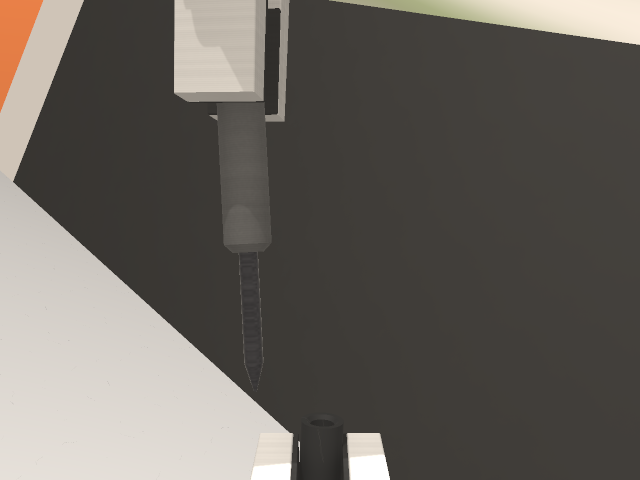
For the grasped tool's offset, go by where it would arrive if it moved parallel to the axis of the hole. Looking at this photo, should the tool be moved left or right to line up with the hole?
It should be moved right.
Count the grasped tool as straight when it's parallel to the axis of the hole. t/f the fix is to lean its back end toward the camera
true
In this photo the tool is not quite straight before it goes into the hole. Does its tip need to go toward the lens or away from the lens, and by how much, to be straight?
Away from the lens, 3°
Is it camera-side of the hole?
No.
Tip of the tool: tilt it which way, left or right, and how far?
5° to the left
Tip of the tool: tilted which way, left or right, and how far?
5° to the right
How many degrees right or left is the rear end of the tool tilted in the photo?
5° left.
